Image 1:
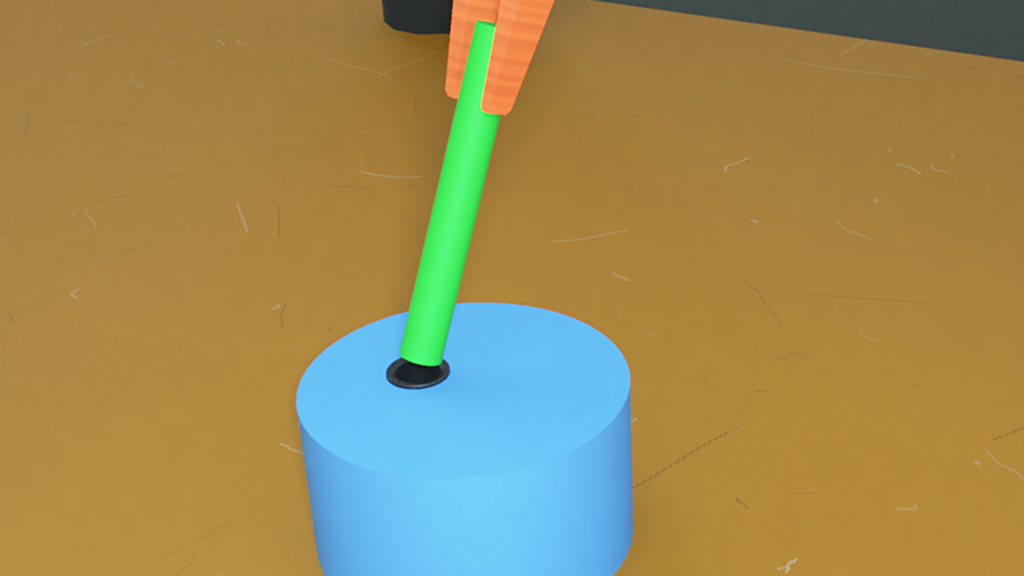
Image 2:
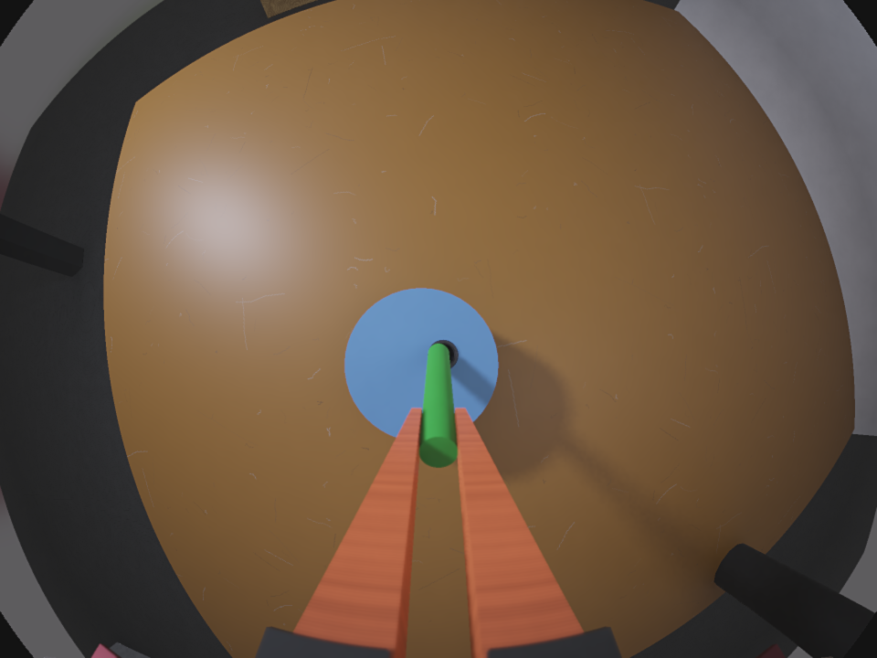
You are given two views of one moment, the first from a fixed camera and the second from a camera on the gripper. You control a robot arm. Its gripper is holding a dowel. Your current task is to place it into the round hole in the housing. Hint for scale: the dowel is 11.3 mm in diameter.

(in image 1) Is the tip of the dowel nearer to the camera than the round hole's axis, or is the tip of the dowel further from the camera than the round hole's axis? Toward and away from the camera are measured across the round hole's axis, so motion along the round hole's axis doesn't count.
nearer
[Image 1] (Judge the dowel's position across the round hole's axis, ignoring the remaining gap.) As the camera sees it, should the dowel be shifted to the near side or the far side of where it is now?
the far side
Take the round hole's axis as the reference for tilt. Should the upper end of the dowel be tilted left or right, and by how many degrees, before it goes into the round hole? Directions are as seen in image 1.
Left, 18 degrees
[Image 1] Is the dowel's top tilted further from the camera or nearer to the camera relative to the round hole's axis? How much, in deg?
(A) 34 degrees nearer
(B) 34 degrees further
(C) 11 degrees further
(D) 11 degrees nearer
C
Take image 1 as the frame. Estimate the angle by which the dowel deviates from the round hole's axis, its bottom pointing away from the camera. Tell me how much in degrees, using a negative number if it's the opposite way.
-11
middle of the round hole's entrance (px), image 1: (417, 369)
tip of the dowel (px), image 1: (420, 357)
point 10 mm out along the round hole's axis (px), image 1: (414, 336)
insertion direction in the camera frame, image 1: [0.05, 0.88, 0.47]
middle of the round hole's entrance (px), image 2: (443, 355)
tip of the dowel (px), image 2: (438, 353)
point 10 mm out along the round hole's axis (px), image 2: (443, 354)
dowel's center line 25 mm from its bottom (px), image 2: (438, 371)
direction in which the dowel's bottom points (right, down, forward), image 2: [0.00, -0.25, 0.97]
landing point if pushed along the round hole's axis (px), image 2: (438, 354)
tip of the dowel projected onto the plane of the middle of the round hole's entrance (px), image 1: (422, 373)
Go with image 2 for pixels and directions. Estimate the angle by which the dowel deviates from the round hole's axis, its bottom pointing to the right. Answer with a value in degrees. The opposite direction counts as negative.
1
